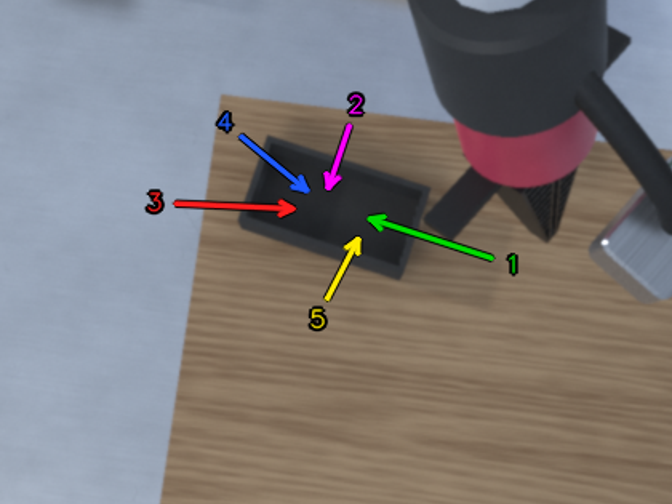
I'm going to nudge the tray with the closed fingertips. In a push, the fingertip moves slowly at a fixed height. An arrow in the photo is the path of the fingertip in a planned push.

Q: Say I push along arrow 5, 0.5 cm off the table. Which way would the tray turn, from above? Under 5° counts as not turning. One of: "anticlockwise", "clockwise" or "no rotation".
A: anticlockwise
